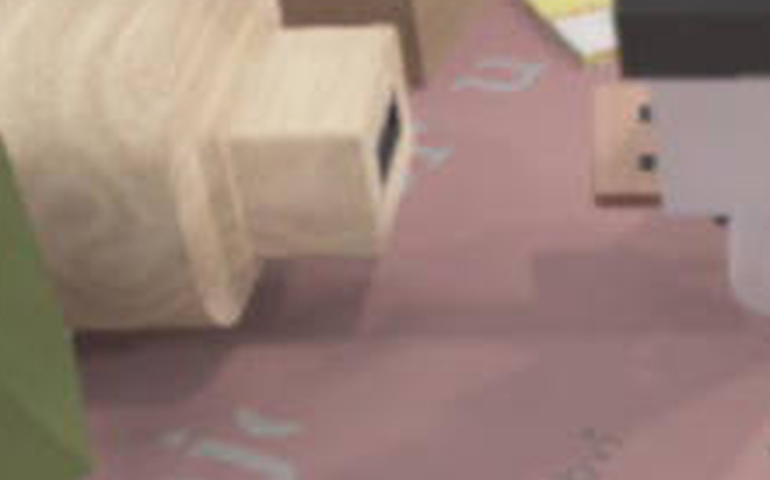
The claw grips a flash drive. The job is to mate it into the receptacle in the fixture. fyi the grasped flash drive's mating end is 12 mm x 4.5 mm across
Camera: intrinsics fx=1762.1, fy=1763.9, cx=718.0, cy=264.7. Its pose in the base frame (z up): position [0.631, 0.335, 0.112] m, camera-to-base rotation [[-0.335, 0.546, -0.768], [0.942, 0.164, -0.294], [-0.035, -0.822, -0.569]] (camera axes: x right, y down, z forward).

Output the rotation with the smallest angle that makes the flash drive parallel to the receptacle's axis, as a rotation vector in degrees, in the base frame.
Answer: [0, 0, 0]

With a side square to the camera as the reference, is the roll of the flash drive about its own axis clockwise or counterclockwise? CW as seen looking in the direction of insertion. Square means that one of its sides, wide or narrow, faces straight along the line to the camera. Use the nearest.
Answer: clockwise

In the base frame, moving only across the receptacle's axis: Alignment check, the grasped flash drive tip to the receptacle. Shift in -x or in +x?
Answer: -x

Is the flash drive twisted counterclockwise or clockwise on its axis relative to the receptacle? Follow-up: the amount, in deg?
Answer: counterclockwise, 38°

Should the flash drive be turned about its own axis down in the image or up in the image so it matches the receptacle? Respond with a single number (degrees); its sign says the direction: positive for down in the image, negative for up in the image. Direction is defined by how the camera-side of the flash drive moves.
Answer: -38

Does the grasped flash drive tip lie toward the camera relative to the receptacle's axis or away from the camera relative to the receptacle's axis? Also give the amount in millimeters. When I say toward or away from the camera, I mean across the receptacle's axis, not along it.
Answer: toward, 2 mm

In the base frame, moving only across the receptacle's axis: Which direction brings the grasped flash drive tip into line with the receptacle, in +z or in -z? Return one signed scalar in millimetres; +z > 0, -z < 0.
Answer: 0

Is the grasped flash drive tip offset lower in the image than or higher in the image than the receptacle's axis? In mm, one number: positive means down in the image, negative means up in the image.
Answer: 2

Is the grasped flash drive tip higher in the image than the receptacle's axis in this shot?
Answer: no

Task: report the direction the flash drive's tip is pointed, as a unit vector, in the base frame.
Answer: [0.32, -0.95, 0.00]
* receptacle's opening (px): [388, 137]
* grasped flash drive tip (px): [594, 147]
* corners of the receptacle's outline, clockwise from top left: [394, 86], [401, 128], [382, 191], [375, 147]
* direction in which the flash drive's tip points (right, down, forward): [-1.00, 0.02, 0.03]
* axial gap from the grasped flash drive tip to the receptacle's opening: 22 mm
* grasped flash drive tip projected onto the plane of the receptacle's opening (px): [385, 153]
